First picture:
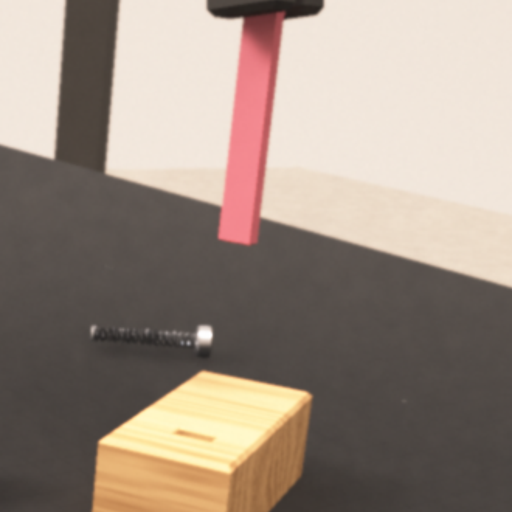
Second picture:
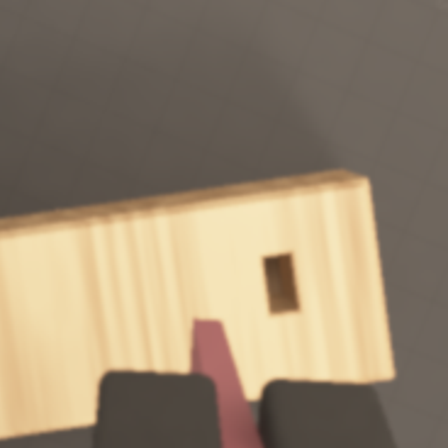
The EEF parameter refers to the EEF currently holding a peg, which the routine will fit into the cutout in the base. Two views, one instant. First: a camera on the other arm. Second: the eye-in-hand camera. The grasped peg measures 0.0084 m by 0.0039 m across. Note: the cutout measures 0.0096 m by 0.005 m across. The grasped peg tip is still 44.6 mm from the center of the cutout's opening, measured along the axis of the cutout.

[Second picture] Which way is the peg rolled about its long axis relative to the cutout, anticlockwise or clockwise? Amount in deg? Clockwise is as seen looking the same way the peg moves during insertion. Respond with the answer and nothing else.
Clockwise, 11.5 degrees
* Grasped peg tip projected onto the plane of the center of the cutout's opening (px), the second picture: (183, 298)
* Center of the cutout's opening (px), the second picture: (280, 283)
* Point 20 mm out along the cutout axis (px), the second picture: (298, 303)
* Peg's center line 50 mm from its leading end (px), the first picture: (262, 24)
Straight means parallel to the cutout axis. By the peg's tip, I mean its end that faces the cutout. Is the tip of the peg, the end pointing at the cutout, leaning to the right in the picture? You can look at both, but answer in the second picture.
Yes
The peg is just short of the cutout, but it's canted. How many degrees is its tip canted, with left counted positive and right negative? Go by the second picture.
-1.7°
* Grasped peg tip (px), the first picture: (237, 241)
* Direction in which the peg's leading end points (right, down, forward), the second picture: [-0.02, -0.08, 1.00]
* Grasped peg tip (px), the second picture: (205, 350)
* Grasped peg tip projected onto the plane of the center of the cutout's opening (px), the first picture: (216, 417)
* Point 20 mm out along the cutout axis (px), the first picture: (204, 354)
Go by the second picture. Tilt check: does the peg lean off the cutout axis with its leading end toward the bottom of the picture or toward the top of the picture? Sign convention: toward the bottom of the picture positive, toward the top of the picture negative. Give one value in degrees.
-1.0
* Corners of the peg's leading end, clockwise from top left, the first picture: (218, 239), (226, 238), (256, 244), (249, 245)
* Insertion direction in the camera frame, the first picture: [-0.08, 0.95, 0.31]
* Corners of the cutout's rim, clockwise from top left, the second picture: (261, 256), (292, 252), (300, 311), (269, 315)
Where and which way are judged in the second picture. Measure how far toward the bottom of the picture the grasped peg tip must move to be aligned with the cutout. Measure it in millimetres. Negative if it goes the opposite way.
-2.2
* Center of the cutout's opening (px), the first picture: (195, 434)
